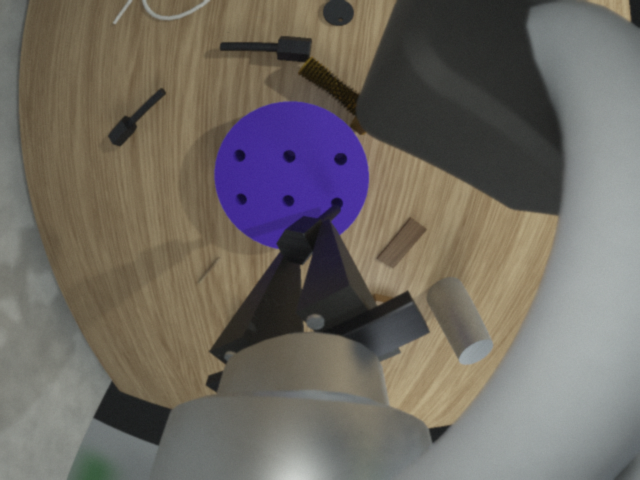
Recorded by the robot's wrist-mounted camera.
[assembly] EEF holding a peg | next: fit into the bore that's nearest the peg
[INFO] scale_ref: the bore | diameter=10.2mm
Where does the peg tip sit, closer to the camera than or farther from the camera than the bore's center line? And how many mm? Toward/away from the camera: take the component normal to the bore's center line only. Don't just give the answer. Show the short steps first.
Tip at (335, 209), bore at (336, 203)
Gap along the axis ≈ 9.7 mm
Pushed straight in, it lands at (335, 205)
Its miss has a component of 1.4 px farther from the camera
Scale that way ≈ 1.14 px/mm
Offset = 1.4 / 1.14 = 1.2 mm
Answer: 1.2 mm farther
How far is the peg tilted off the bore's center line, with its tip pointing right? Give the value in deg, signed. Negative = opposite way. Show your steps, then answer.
Tip at (335, 209)
50 mm back along its center line: (311, 231)
If it were straight, that would be at (340, 239)
The difference has a component of 27.1 px left
At about 1.62 px/mm, that's 27.1 / 1.62 = 16.7 mm
Its back end leans asin(16.7 / 50) = 20° that way, so its tip points right
Answer: 20
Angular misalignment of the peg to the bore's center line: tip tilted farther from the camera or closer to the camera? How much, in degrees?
8 degrees farther
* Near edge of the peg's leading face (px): (335, 204)
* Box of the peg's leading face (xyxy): [330, 204, 341, 214]
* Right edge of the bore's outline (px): (343, 202)
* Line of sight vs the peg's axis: 24 degrees
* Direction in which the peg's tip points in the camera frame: [0.35, -0.37, 0.86]
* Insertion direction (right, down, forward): [0.00, -0.47, 0.88]
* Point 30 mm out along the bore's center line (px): (339, 218)
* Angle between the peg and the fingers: 21 degrees
